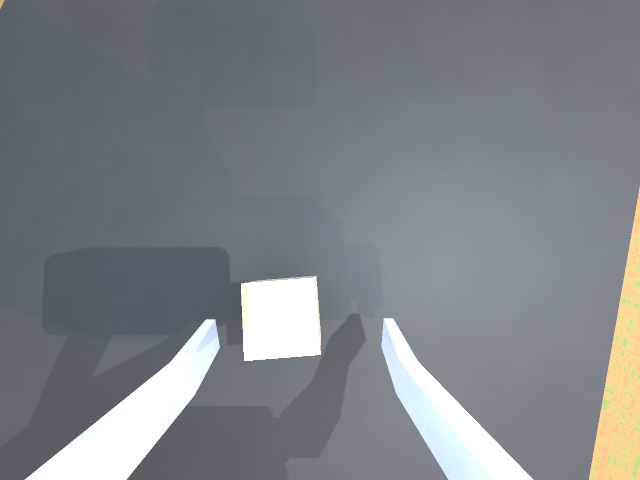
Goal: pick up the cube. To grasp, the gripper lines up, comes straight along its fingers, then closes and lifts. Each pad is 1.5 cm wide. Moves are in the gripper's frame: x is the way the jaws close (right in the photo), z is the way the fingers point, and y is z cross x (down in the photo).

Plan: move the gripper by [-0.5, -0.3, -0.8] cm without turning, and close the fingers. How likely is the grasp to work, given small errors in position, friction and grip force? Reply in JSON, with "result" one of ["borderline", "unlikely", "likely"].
{"result": "likely"}

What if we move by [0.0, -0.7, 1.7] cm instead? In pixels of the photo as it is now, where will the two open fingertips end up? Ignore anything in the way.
[228, 299] and [375, 298]

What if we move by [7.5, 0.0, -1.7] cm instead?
[400, 362] and [595, 362]

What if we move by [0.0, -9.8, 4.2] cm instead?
[223, 103] and [376, 101]
